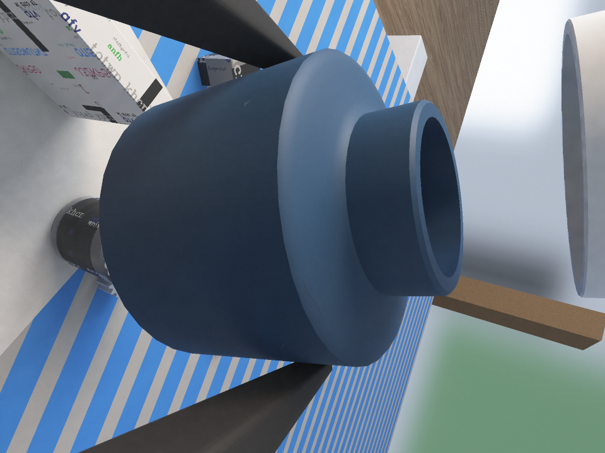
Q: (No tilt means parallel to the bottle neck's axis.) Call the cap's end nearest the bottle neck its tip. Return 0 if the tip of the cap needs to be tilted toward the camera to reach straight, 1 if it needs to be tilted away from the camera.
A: 1
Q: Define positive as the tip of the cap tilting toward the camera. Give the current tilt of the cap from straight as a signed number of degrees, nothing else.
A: 1.9
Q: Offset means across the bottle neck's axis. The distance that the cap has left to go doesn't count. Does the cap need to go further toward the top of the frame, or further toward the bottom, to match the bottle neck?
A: Further toward the bottom
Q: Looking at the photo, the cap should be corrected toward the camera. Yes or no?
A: No
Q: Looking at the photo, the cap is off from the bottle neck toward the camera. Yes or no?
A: Yes
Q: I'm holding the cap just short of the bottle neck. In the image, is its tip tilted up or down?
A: Up
